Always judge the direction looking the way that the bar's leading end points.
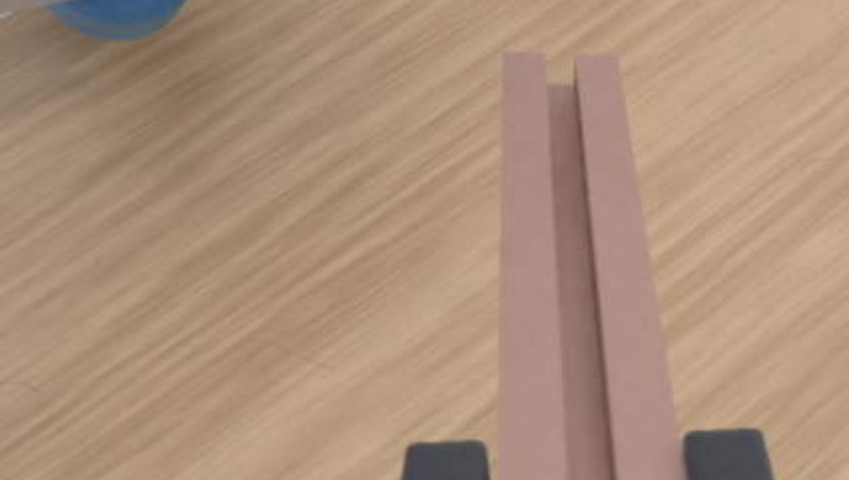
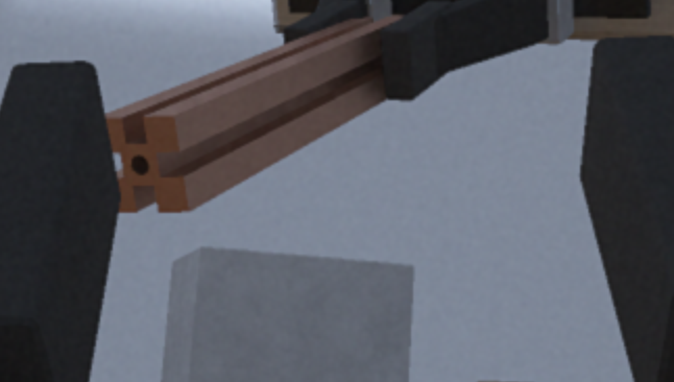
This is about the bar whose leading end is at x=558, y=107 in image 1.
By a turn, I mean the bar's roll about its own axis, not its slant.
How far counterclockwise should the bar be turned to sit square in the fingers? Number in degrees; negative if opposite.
5
